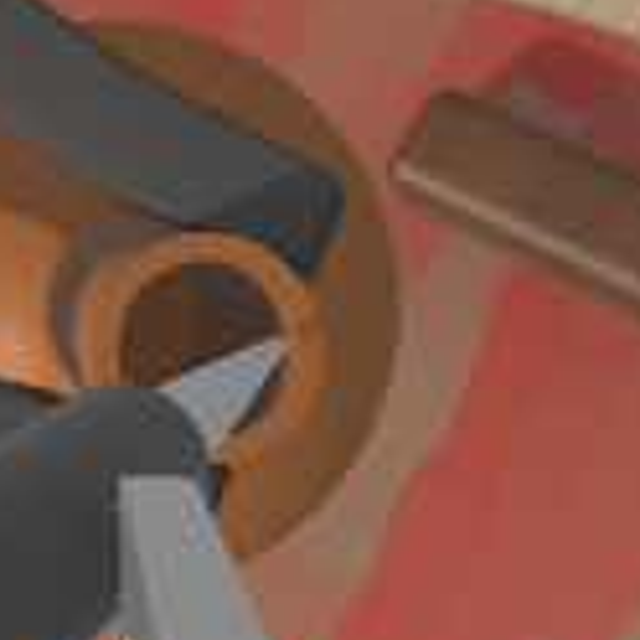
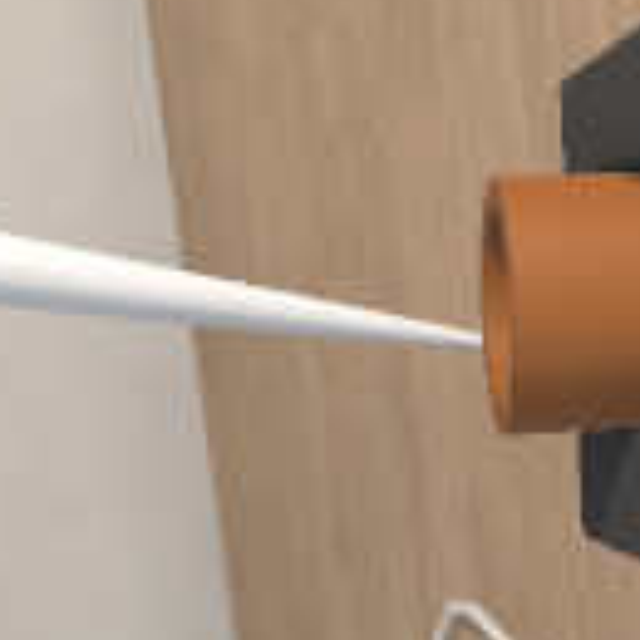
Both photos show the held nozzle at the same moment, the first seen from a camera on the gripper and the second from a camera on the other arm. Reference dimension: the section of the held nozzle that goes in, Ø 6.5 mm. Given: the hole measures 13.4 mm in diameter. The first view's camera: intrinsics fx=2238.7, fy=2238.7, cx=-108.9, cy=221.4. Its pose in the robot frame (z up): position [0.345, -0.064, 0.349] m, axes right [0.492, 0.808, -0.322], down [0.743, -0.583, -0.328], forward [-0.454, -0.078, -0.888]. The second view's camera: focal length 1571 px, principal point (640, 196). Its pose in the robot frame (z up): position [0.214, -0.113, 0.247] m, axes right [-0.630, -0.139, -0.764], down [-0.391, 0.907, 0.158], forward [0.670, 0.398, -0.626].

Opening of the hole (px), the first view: (207, 349)
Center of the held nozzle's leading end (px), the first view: (278, 344)
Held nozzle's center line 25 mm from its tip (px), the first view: (219, 392)
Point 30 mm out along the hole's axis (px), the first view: (277, 380)
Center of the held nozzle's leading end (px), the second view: (477, 342)
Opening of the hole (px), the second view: (495, 305)
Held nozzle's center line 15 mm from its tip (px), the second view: (266, 310)
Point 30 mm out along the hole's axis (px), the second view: (20, 325)
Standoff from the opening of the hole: 0.8 mm
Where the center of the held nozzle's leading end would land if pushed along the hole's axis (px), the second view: (489, 342)
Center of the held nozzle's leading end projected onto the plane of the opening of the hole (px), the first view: (276, 344)

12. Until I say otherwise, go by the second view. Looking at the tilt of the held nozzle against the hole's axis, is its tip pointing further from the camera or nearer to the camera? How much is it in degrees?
15° further

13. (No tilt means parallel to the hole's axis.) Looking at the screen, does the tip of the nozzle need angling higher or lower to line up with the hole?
Higher

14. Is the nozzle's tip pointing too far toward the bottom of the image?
Yes

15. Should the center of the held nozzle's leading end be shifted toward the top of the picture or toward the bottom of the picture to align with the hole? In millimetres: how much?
2.5 mm up

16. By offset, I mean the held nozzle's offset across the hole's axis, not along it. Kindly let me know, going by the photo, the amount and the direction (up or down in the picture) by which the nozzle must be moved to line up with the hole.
Up, 2.5 mm

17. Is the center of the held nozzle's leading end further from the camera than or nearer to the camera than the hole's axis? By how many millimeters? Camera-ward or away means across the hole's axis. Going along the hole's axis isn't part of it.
4.5 mm further

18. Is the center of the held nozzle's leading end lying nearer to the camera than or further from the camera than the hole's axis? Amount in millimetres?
4.5 mm further
